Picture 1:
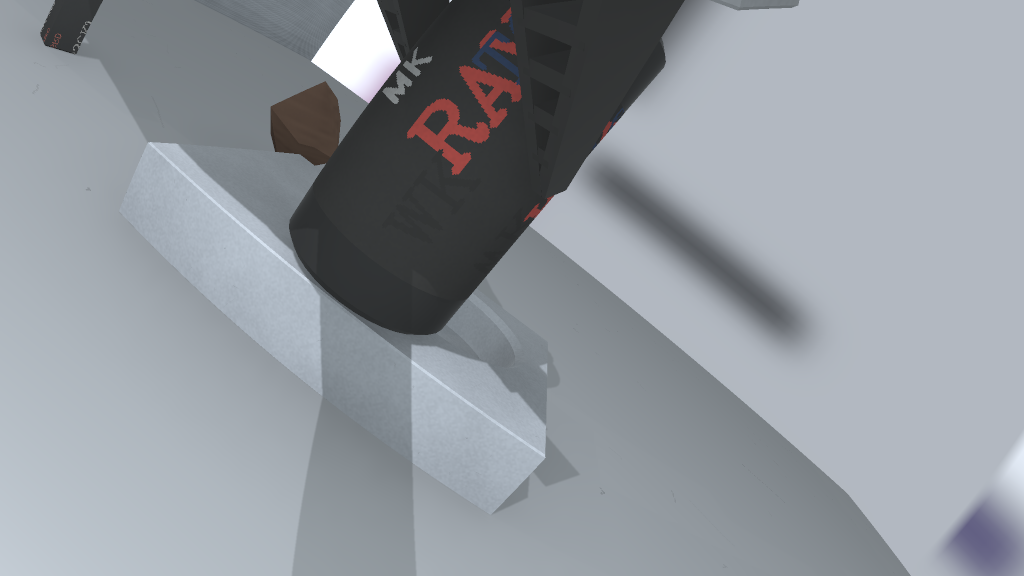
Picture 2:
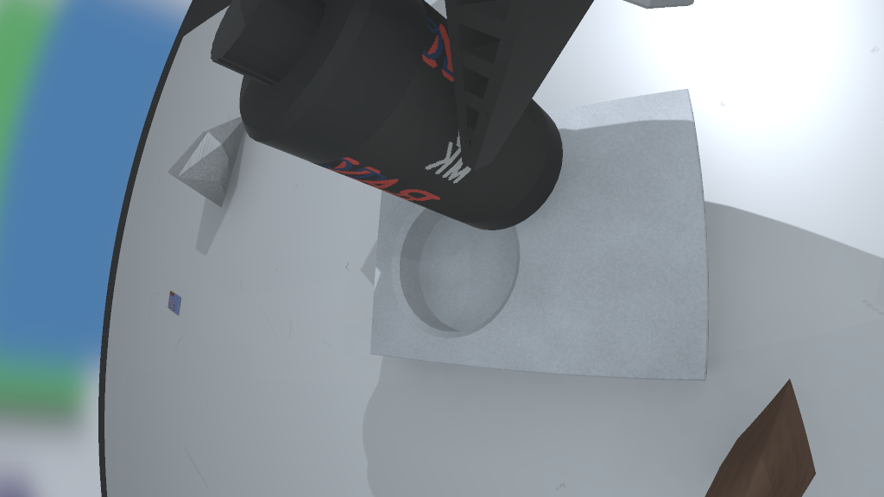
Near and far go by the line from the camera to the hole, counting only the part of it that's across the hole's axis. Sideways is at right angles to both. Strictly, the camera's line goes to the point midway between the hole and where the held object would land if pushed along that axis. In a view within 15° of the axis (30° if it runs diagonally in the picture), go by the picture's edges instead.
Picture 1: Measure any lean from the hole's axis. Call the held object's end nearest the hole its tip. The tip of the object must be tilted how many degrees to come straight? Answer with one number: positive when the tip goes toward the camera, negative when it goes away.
+2.1°
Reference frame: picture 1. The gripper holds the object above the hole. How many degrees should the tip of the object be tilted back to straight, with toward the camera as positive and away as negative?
+2.1°
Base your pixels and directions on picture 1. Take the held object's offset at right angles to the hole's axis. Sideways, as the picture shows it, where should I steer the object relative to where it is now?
Further right
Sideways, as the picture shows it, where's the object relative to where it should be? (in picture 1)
Too far left
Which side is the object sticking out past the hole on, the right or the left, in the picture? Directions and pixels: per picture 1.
left
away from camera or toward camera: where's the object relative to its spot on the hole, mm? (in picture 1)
toward camera, 27 mm
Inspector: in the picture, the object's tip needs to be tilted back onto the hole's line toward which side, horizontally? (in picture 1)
Right
